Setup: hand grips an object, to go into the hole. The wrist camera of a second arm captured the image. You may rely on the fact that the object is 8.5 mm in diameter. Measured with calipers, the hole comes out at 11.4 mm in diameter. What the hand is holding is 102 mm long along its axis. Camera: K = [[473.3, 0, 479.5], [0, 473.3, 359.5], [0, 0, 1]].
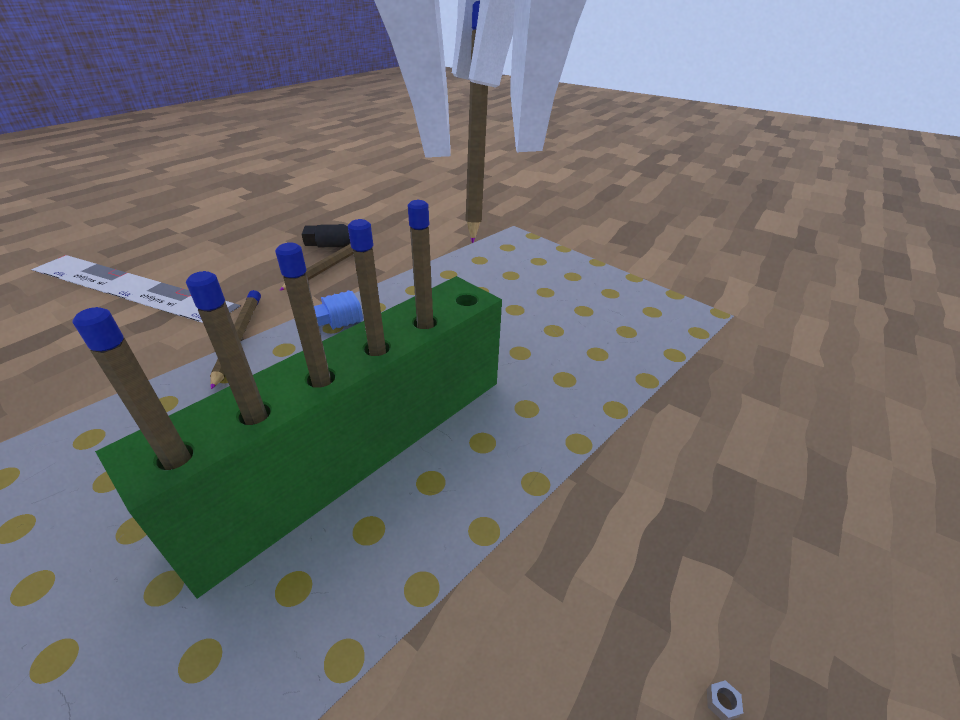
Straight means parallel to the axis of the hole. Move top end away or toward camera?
toward

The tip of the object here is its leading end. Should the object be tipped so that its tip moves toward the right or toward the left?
Its tip should move toward the right.

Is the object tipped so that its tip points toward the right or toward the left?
Its tip points toward the left.

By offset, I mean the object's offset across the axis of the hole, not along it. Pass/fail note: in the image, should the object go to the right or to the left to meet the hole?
To the left

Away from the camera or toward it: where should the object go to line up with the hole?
Toward it
